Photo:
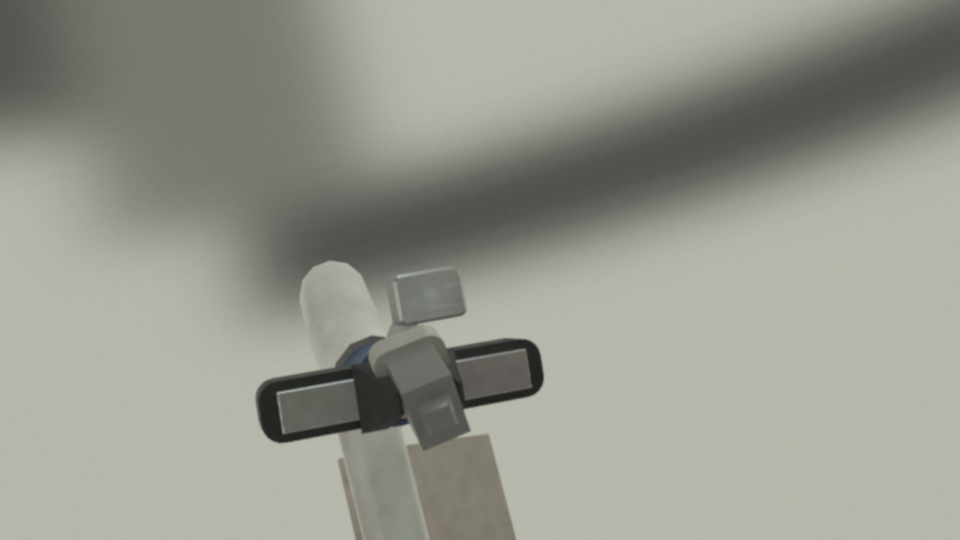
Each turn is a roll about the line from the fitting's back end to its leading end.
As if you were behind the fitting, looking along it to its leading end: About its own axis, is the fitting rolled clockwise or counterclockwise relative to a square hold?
clockwise
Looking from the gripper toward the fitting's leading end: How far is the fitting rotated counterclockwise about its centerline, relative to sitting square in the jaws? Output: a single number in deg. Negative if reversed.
-13.6
